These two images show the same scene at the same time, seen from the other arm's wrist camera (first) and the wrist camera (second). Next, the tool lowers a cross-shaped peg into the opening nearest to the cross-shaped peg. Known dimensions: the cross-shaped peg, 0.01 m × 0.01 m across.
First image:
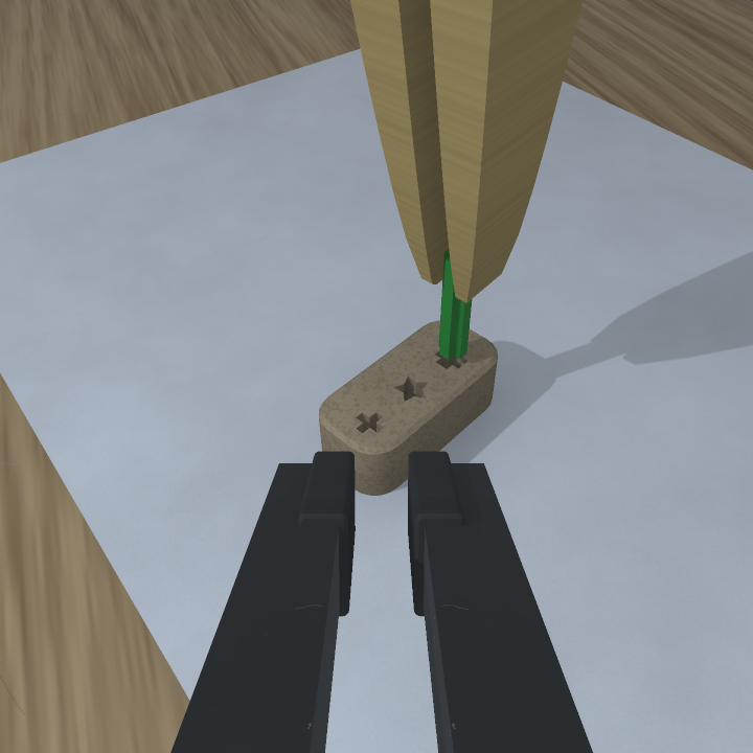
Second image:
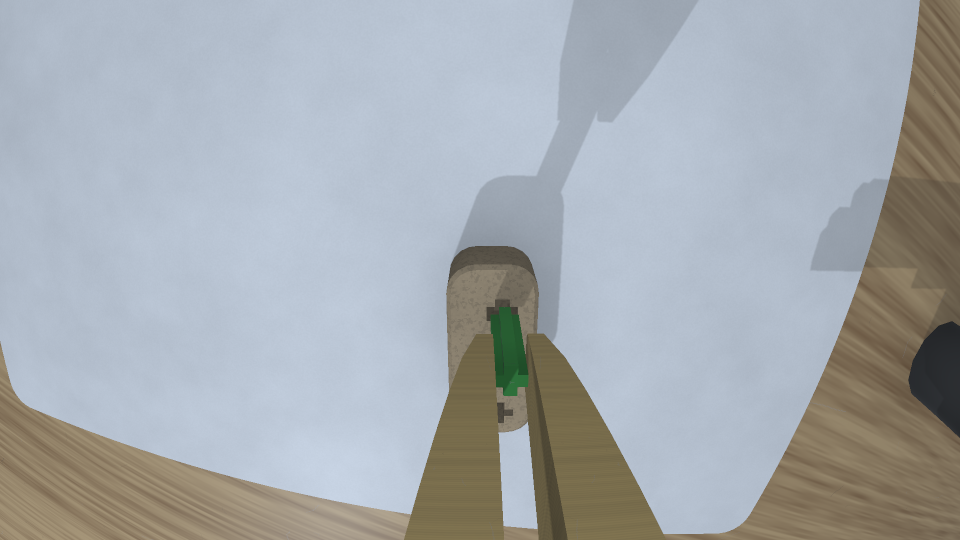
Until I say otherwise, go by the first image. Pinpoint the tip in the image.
[452, 350]

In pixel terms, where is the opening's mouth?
[451, 357]

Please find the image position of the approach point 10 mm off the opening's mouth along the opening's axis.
[452, 337]

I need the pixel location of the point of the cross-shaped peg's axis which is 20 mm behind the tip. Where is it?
[456, 307]

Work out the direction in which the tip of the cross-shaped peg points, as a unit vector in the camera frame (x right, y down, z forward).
[0.01, 0.71, 0.71]

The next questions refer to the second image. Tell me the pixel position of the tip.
[504, 319]

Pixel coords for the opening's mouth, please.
[502, 314]

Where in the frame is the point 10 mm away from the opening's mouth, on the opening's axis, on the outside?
[503, 325]

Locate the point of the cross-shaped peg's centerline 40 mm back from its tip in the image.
[510, 377]

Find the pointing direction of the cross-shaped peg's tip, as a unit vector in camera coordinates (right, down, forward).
[0.00, -0.33, 0.94]

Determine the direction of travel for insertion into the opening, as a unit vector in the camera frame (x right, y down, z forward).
[0.00, -0.33, 0.94]

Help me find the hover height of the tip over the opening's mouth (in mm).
4.4 mm

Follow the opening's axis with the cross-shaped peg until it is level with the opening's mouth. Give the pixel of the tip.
[503, 314]

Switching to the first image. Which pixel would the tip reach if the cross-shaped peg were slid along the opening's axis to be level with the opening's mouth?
[452, 358]

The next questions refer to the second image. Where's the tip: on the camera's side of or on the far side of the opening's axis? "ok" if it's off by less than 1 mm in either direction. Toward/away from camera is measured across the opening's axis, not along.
ok

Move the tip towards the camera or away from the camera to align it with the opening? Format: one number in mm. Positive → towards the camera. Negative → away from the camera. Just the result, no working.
0.3
